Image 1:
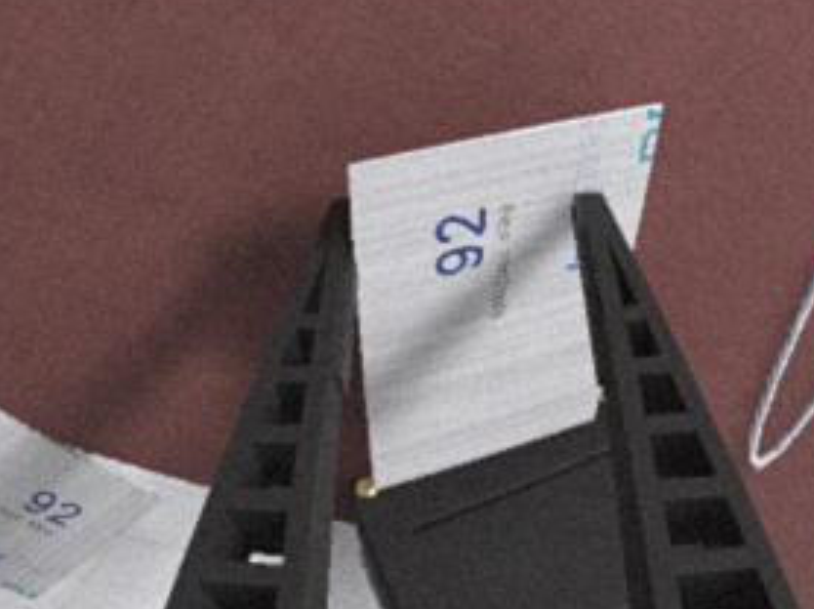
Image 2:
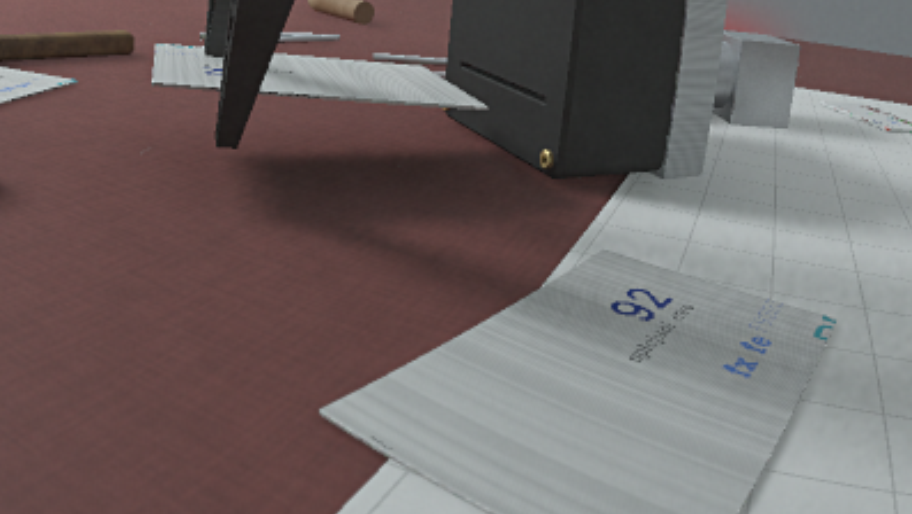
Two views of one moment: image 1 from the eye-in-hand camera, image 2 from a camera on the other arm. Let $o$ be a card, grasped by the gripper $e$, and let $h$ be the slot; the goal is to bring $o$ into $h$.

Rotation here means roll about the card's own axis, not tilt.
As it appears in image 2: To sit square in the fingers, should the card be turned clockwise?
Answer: yes
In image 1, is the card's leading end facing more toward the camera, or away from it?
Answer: away
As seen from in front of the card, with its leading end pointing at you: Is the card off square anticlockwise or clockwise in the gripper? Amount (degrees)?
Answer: 21.7 degrees clockwise
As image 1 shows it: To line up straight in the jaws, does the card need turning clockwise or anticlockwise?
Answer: clockwise
